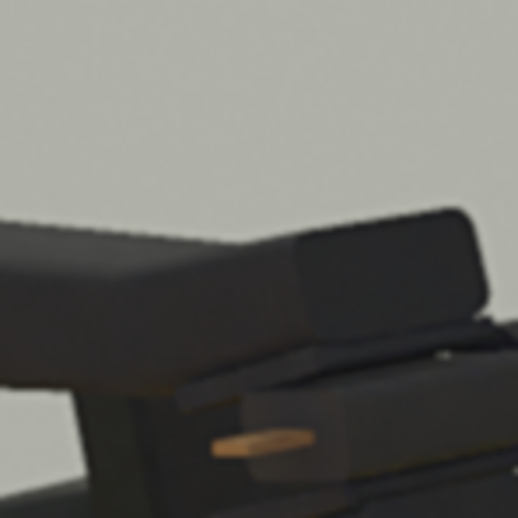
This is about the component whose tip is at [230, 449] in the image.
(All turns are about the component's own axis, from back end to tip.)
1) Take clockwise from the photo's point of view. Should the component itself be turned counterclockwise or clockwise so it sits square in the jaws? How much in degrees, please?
9° counterclockwise

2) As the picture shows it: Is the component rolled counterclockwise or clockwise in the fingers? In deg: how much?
9° clockwise

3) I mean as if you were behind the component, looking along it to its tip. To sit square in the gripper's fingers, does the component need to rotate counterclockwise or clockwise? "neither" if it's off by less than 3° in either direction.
Clockwise
